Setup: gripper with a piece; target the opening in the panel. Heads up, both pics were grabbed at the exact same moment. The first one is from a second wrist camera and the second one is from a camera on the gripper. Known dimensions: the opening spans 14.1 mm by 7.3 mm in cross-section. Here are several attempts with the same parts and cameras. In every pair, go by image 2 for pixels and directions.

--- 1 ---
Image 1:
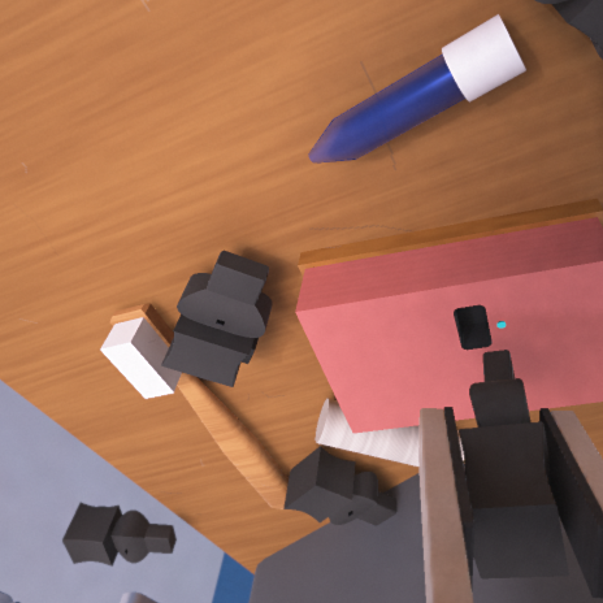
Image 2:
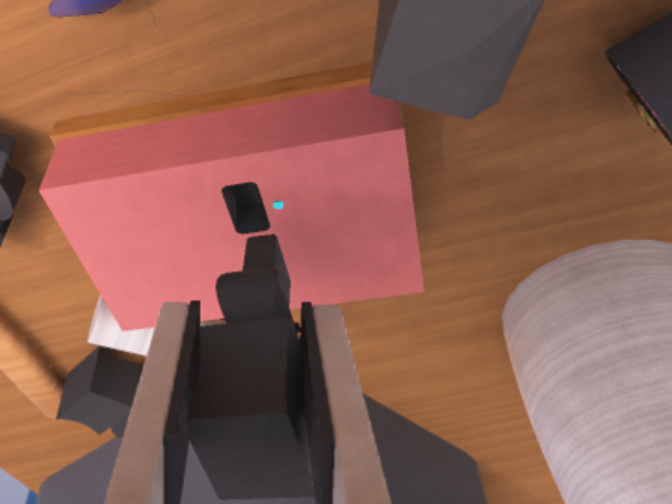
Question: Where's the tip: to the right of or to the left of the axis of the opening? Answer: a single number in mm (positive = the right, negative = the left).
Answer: 4
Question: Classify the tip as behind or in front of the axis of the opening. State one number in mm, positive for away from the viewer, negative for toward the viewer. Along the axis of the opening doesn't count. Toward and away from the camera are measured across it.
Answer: -1
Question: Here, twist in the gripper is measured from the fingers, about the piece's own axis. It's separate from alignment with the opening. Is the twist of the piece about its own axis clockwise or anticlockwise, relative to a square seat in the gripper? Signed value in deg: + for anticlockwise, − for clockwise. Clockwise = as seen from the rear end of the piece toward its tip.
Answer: 14.8
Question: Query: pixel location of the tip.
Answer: (269, 259)

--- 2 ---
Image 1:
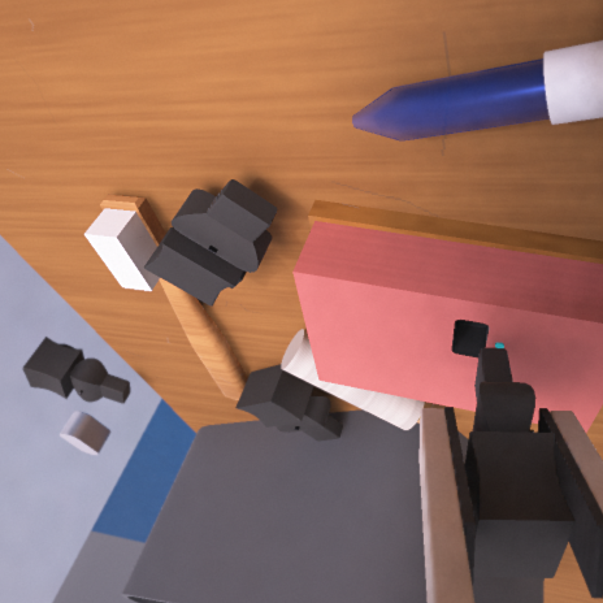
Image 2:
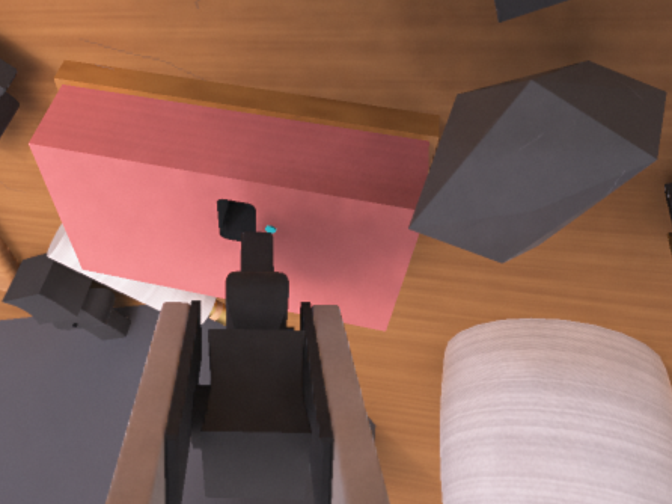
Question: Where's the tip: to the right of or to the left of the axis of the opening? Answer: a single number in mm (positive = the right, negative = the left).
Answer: 5
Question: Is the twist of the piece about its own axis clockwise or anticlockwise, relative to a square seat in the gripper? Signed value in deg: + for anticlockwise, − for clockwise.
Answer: 0.0
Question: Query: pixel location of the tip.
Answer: (256, 253)

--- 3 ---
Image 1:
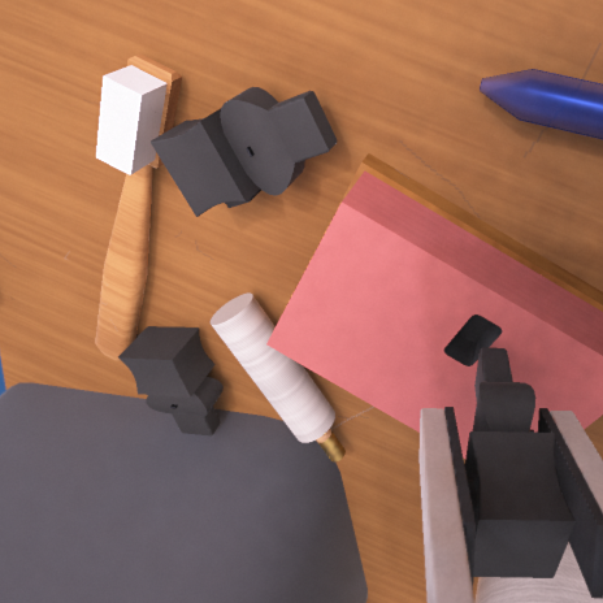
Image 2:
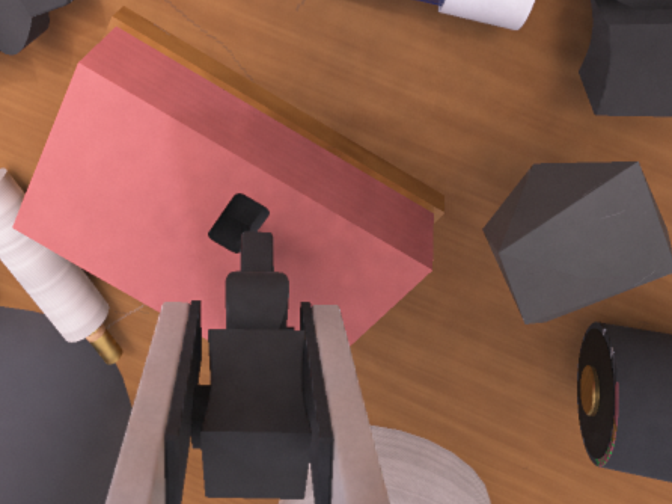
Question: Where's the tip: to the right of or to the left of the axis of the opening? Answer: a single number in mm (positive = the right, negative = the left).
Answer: 5
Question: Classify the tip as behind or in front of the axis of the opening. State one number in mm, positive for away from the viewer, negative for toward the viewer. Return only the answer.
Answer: 2
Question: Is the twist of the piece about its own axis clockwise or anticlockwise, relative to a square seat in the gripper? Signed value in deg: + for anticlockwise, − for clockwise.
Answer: 0.0
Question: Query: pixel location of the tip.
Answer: (256, 253)

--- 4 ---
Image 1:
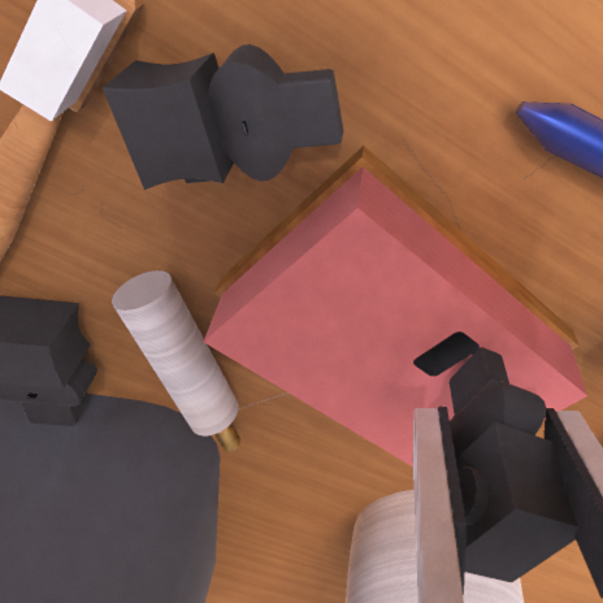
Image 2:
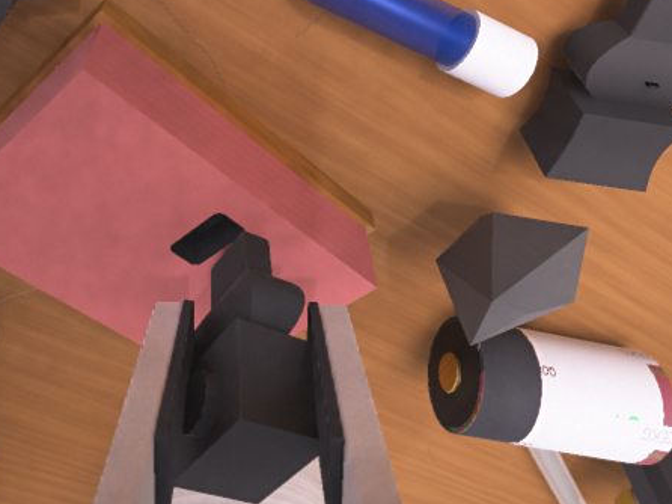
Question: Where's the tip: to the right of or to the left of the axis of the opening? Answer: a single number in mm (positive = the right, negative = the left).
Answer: 6
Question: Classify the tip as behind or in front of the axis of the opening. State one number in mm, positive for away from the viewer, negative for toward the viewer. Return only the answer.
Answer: 1
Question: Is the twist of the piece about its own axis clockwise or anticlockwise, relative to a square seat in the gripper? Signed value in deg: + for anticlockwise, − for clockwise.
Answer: -30.3
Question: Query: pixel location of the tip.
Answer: (239, 254)

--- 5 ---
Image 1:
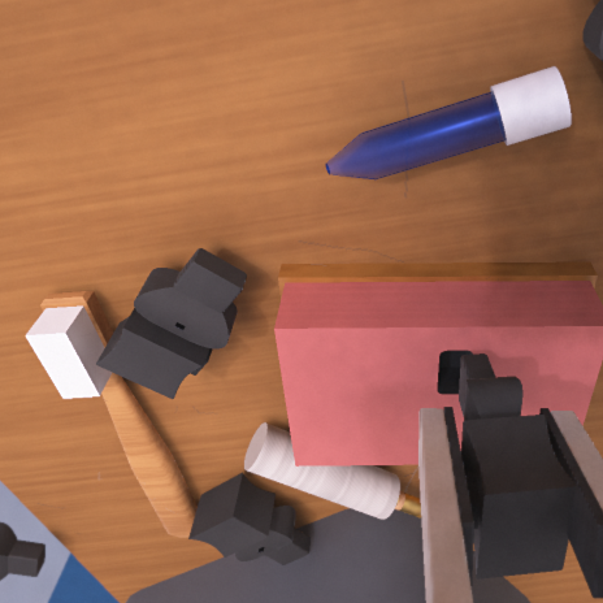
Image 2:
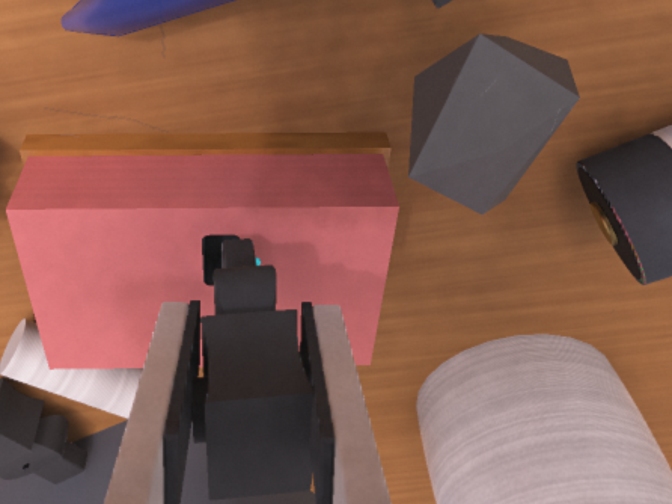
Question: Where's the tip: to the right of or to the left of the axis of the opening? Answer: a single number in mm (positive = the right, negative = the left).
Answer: 3
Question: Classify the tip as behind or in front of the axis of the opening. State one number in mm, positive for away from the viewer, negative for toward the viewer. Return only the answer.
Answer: -4
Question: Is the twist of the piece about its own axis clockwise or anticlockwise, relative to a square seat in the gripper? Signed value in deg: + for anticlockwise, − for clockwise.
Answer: 0.6
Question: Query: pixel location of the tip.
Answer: (237, 265)
